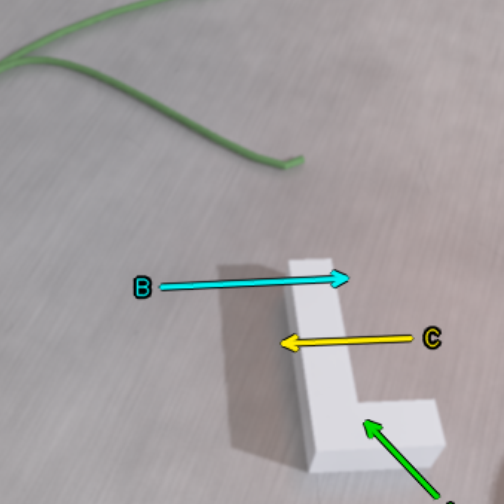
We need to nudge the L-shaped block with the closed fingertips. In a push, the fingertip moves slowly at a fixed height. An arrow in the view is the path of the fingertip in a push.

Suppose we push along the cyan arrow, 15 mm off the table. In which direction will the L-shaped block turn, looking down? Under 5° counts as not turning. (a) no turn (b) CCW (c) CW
c

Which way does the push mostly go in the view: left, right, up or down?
right

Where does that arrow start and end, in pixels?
From [162, 287] to [345, 278]
